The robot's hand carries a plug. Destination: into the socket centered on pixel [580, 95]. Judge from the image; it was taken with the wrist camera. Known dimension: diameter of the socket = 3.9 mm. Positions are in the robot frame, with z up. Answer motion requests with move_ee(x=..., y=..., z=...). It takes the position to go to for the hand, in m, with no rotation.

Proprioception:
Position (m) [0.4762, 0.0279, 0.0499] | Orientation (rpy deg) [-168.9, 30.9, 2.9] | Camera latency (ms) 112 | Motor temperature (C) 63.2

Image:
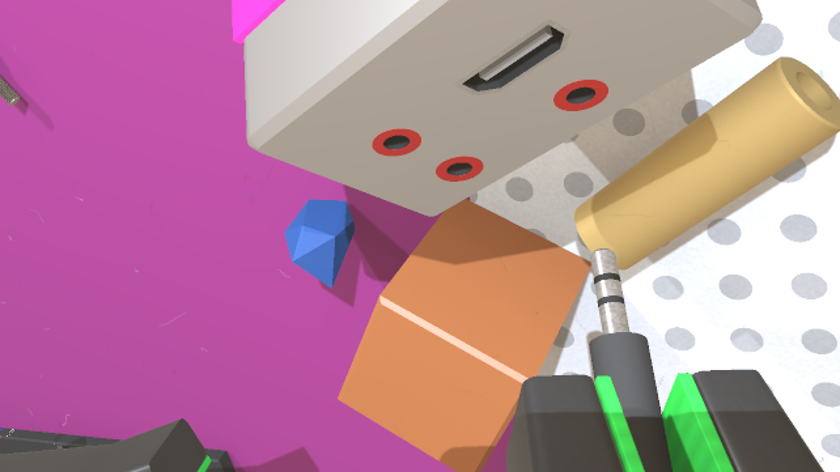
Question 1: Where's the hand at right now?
[0.4762, 0.0279, 0.0499]
